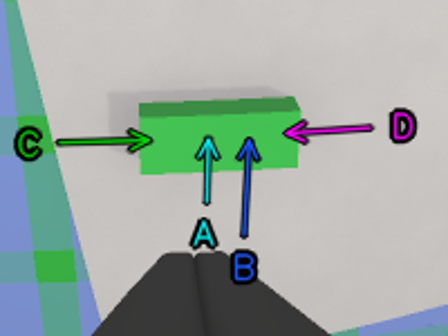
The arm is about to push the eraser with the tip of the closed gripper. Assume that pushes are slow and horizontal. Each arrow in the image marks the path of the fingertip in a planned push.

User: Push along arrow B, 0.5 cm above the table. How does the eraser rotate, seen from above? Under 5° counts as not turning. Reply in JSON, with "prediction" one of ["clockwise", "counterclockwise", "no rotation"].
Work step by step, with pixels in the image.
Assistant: The push goes from (244, 235) to (249, 140).
In the image, it goes mostly up.
The center of mass is at (218, 135).
The push's line passes right of the center of mass.
Pushing up, right of the center of mass, turns it counterclockwise.
Answer: {"prediction": "counterclockwise"}
